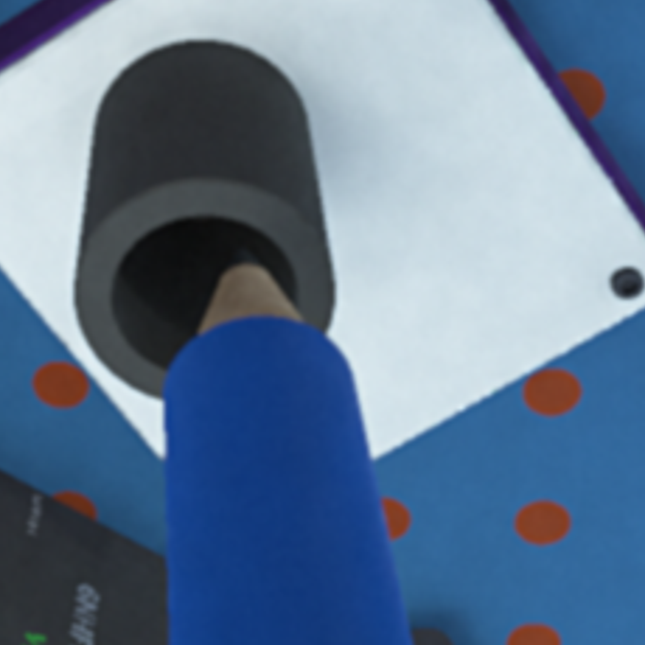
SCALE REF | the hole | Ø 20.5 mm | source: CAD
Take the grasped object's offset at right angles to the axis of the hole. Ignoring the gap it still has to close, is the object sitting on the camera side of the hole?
Yes

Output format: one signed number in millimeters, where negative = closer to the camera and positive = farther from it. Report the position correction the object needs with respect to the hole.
8.9

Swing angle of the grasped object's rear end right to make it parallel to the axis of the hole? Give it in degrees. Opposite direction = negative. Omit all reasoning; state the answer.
-2

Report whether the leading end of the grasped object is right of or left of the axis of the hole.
Right

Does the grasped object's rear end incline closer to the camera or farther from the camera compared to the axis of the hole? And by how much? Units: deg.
Farther, 2°

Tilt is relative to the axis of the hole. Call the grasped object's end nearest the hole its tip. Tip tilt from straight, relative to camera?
2° toward the camera.

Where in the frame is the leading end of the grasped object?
(242, 255)

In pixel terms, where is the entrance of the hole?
(204, 298)

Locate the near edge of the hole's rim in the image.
(200, 214)

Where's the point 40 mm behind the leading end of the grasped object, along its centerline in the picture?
(275, 527)

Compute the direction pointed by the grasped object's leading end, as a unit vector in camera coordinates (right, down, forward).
[-0.03, -0.37, 0.93]

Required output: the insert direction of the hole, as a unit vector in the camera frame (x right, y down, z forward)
[0.00, -0.34, 0.94]

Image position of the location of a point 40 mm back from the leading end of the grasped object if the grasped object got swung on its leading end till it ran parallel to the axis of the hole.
(259, 514)

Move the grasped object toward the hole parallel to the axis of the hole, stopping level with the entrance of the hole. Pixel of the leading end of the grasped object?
(240, 224)

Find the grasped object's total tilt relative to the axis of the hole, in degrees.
3°
